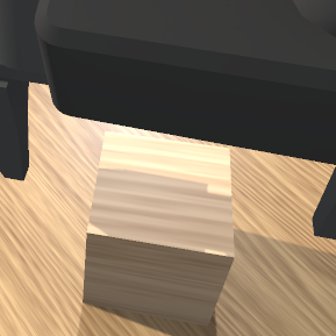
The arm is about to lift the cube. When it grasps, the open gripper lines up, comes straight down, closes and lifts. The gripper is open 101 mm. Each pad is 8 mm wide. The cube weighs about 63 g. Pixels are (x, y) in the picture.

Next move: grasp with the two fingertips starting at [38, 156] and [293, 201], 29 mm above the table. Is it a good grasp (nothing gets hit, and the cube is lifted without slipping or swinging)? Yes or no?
Yes
